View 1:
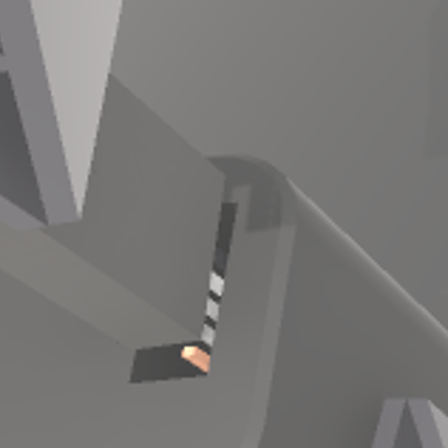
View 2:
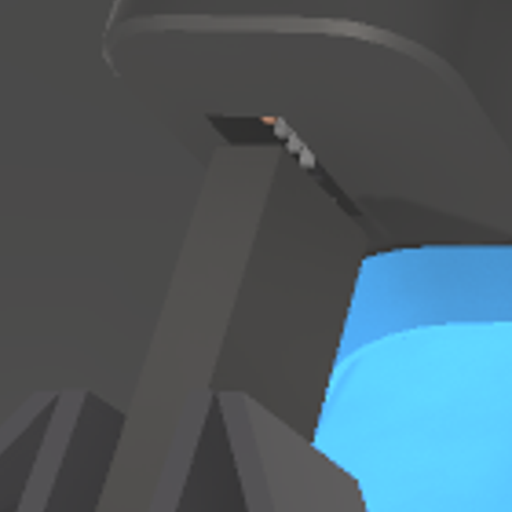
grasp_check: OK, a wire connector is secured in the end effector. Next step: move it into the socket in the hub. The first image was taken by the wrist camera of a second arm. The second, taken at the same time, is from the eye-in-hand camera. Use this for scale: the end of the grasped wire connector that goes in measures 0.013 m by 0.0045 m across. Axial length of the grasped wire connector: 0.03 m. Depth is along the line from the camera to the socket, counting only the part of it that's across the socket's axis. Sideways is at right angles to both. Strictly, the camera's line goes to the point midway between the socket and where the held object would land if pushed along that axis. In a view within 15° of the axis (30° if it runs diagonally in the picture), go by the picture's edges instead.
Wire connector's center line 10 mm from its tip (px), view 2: (258, 319)
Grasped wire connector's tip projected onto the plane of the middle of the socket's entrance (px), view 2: (299, 181)
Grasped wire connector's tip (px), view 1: (182, 262)
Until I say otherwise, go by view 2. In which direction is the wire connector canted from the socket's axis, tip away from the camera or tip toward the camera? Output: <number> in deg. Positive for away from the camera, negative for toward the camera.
0
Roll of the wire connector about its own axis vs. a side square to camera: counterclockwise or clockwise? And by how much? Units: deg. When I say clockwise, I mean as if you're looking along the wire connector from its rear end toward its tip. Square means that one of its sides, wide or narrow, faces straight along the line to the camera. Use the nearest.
Counterclockwise, 32 degrees
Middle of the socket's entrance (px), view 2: (288, 168)
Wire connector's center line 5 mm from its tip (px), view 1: (135, 226)
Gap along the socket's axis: 0.8 mm
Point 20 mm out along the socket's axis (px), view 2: (206, 438)
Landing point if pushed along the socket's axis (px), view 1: (189, 267)
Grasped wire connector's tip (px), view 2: (297, 190)
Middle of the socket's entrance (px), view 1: (185, 289)
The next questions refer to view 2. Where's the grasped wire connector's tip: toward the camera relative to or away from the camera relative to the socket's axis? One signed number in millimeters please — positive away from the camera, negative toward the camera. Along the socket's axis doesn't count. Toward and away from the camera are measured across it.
1.5
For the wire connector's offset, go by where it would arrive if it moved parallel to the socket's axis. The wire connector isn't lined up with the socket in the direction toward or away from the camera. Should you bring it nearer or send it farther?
Nearer
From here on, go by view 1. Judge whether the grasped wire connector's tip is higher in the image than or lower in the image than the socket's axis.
Higher
